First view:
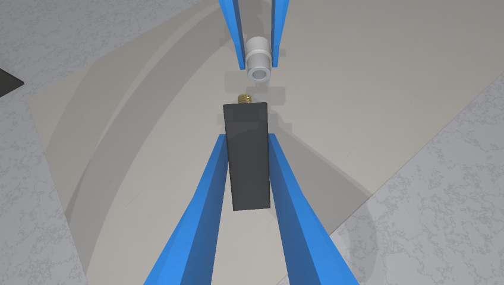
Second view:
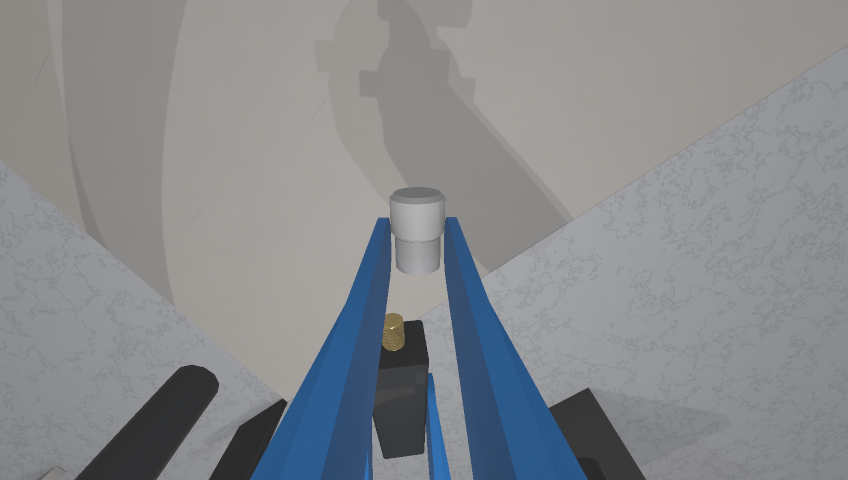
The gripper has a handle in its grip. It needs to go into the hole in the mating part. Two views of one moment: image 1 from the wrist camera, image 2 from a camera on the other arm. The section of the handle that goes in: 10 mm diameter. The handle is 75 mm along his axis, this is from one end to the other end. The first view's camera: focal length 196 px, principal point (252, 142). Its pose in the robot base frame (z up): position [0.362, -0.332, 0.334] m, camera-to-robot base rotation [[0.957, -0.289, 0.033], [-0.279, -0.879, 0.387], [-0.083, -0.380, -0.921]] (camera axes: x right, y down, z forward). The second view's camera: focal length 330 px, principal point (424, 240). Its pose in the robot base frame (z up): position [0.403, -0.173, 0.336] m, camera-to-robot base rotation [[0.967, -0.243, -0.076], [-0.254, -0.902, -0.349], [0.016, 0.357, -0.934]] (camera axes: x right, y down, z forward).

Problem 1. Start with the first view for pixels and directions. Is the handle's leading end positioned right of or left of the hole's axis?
Left

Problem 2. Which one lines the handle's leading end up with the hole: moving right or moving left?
Right

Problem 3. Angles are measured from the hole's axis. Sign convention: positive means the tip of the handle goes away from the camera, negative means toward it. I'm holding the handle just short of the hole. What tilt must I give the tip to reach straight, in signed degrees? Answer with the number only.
3

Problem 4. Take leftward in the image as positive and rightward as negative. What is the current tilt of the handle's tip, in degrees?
2°

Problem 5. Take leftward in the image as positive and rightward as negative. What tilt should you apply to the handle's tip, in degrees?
-2°

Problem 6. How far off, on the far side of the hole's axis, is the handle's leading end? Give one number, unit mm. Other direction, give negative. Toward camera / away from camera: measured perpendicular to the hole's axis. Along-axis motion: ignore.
-5

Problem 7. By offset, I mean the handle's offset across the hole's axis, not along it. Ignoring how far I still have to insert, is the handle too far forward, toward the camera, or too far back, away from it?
It's too far forward.

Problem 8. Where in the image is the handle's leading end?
(244, 97)

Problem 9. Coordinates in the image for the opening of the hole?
(259, 75)

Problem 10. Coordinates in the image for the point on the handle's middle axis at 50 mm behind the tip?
(248, 166)

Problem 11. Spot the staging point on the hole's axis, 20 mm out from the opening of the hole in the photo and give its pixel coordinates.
(260, 97)

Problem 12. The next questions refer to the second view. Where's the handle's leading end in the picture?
(391, 319)

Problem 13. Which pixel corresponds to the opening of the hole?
(418, 265)

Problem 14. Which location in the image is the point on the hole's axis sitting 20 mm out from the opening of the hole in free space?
(418, 307)

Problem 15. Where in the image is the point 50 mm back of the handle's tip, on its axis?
(399, 402)

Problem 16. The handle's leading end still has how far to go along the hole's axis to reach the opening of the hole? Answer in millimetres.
23 mm

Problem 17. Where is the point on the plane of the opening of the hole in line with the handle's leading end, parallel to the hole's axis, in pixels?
(389, 271)

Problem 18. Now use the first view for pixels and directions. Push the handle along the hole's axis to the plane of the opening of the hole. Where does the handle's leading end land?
(243, 71)

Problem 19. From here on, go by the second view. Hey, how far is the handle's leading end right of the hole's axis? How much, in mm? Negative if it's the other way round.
-12

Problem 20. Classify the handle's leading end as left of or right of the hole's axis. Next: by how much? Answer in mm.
Left, 12 mm
